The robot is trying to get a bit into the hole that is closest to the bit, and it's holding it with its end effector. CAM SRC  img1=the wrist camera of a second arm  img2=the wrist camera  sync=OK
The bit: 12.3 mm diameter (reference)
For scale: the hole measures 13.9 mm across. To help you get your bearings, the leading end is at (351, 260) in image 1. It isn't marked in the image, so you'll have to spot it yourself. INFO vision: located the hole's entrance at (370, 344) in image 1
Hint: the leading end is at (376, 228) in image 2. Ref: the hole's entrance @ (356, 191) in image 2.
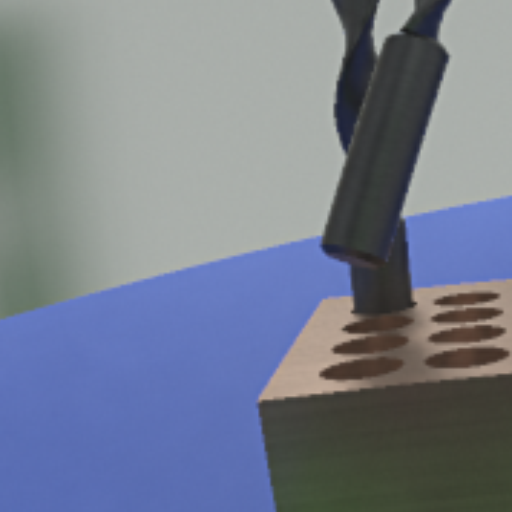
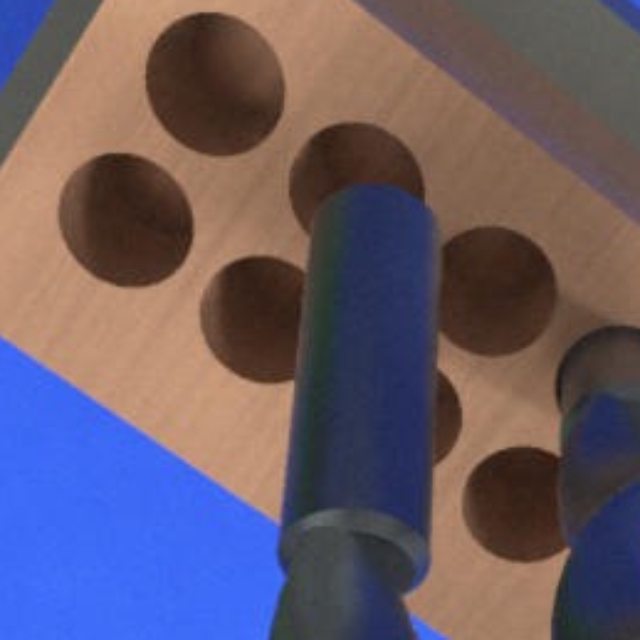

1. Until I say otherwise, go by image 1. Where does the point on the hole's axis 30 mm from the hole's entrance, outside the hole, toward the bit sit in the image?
(352, 173)
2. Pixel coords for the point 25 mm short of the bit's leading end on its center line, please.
(391, 127)
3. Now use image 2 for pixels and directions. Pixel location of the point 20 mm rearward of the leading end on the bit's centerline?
(366, 378)
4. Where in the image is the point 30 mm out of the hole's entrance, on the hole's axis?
(315, 264)
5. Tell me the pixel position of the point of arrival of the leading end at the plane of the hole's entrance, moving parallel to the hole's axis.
(392, 195)
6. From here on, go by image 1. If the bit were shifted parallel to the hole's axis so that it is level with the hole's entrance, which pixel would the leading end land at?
(360, 342)
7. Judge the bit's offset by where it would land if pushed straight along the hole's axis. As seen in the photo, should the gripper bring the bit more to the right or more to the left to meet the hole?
It should bring it more to the right.
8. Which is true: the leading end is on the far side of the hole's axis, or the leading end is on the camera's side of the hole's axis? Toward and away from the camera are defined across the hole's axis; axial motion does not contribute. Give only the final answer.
far side
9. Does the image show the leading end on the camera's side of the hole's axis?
no
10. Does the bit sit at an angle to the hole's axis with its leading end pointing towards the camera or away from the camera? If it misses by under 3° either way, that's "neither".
towards
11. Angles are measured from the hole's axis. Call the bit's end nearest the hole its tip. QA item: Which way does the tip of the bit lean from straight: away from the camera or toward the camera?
The tip leans 16° toward the camera.
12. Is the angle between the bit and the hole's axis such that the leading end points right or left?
left
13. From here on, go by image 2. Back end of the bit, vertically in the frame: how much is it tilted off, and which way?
27°, down
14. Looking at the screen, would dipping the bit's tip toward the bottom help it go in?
Yes
